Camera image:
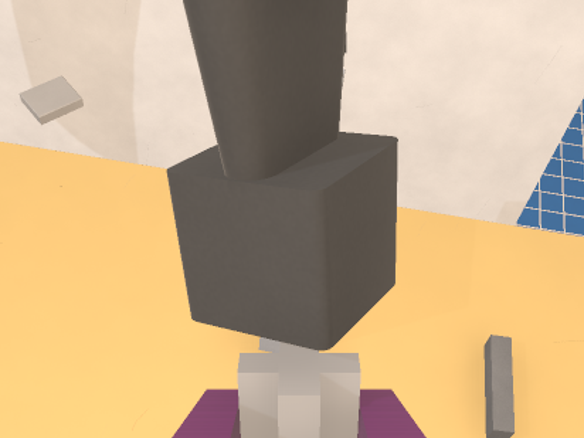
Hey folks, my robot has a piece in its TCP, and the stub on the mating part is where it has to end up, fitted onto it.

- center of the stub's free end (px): (299, 362)
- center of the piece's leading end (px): (295, 300)
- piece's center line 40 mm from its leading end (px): (276, 30)
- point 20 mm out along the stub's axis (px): (299, 250)
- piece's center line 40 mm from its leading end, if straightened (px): (294, 28)

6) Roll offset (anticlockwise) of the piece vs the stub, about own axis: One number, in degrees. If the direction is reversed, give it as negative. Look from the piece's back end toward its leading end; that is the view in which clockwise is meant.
-30

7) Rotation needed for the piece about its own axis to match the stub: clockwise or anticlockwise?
anticlockwise

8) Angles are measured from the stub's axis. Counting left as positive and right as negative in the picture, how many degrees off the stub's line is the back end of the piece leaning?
4°

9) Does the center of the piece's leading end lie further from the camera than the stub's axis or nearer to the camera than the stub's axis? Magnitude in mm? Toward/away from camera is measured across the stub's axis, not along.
further, 3 mm

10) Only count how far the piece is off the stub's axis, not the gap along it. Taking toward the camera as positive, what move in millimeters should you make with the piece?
3 mm

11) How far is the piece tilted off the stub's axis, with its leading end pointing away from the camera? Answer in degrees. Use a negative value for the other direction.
1

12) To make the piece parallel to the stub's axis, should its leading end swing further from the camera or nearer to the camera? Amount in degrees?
nearer, 1°

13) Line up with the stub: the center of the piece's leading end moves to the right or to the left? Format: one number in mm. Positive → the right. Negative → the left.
1

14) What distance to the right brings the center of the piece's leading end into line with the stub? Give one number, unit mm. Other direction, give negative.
1
